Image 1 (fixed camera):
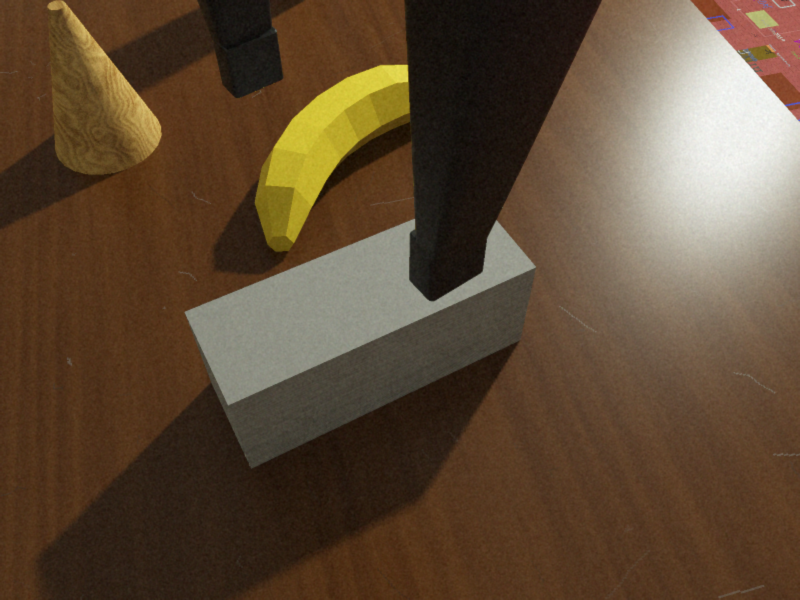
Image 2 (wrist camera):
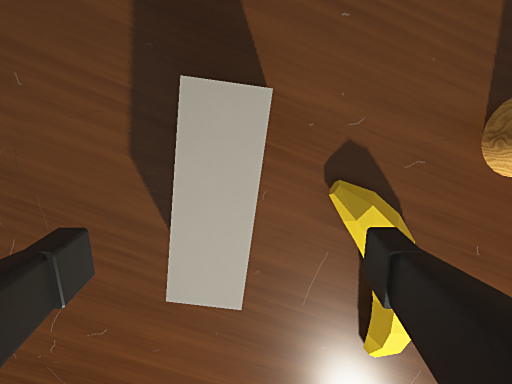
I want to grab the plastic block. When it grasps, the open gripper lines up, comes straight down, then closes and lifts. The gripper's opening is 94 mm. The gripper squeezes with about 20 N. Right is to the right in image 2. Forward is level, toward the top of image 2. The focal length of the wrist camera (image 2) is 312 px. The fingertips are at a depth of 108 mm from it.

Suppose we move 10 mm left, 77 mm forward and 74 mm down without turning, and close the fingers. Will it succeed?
No.

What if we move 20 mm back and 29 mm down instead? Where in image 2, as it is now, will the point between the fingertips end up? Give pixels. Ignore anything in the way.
(234, 261)

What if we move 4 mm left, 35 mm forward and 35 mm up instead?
(191, 174)

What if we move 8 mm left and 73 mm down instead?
(225, 193)

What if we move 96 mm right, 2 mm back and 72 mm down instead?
(408, 197)
